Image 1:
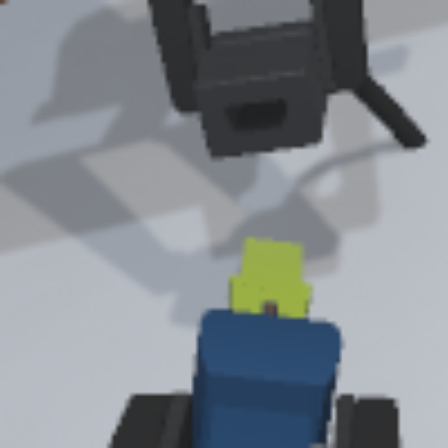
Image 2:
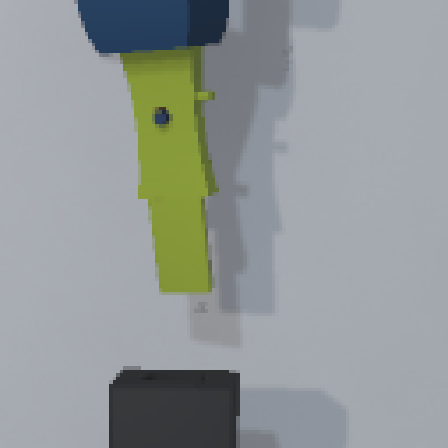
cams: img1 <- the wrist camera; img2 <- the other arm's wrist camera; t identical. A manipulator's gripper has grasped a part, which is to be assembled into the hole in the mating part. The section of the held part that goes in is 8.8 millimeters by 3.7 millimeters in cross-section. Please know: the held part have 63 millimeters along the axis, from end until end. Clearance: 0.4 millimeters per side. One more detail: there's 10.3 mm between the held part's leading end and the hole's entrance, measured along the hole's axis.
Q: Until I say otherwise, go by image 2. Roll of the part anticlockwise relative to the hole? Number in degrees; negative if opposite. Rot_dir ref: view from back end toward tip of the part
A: -18.1
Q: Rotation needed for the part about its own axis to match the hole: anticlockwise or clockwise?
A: anticlockwise
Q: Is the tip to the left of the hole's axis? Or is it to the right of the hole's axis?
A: right
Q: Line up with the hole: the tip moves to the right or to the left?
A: left
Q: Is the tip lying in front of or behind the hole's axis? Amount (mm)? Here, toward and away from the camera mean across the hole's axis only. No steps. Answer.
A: behind, 17.6 mm
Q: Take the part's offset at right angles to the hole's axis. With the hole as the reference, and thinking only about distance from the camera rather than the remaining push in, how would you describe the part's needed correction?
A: Closer to the camera
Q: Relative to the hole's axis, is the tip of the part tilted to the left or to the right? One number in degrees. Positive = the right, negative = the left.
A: 6.4
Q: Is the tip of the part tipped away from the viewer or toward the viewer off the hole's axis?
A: away
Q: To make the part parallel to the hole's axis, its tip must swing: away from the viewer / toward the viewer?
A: toward
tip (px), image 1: (272, 251)
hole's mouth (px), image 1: (257, 116)
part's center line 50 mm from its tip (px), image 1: (261, 416)
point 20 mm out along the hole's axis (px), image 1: (240, 176)
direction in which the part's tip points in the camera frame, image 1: [-0.06, -0.40, 0.92]
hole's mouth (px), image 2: (176, 377)
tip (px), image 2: (189, 290)
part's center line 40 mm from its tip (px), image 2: (157, 17)
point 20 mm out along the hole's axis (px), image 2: (175, 235)
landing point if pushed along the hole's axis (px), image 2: (189, 355)
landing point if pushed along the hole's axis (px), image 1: (279, 218)
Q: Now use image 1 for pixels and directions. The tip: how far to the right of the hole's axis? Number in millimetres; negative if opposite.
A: 6.9
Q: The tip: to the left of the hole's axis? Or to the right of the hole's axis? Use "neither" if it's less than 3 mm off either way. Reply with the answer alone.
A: right
